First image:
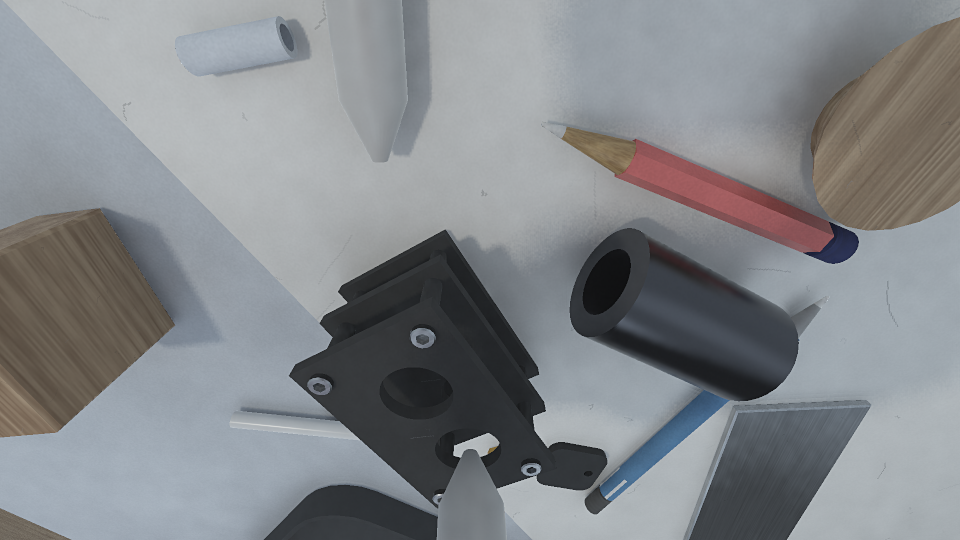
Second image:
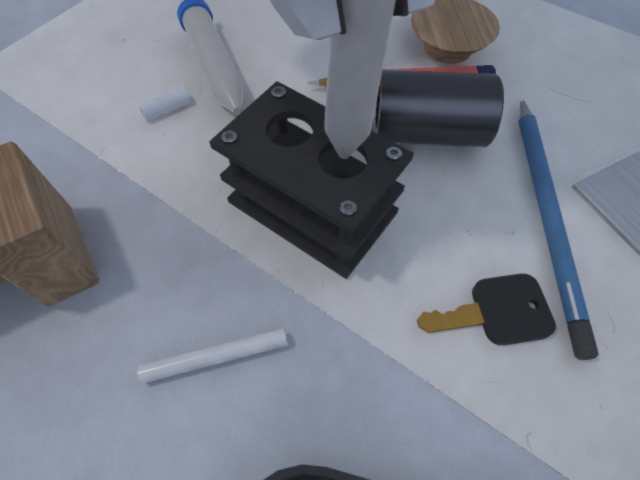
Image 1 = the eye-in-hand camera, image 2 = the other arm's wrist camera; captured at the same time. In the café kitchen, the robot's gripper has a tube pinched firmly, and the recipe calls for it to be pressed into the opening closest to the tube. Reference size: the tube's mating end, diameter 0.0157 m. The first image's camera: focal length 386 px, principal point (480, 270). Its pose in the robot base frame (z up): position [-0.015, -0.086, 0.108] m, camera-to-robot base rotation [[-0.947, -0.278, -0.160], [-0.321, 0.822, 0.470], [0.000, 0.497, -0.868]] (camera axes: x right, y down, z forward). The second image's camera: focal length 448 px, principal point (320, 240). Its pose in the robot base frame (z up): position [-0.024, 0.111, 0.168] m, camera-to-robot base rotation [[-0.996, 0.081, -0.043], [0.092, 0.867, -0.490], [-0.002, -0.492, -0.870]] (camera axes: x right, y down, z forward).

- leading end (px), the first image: (470, 453)
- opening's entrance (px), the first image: (468, 450)
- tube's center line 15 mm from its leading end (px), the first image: (471, 511)
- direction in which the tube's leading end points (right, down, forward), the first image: [-0.04, -0.51, 0.86]
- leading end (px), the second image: (344, 154)
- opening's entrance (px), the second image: (342, 158)
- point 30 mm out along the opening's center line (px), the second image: (347, 94)
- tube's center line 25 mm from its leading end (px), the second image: (350, 102)
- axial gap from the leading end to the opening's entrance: 1.2 mm
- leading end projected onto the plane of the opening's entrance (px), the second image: (343, 157)
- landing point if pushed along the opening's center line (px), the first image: (470, 449)
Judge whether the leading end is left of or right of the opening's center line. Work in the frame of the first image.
right
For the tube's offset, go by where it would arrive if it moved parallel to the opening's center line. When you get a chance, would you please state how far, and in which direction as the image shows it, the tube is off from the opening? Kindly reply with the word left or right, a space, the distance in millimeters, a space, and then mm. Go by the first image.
right 0.6 mm
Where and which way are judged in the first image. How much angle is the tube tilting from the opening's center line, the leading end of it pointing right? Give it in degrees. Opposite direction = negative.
-2
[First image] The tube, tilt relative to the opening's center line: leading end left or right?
left
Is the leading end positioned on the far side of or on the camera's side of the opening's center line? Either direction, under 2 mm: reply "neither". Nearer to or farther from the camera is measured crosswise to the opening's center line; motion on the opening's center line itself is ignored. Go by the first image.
neither
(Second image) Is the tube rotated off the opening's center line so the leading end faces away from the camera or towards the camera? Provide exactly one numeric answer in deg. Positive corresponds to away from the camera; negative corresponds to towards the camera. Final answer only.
0
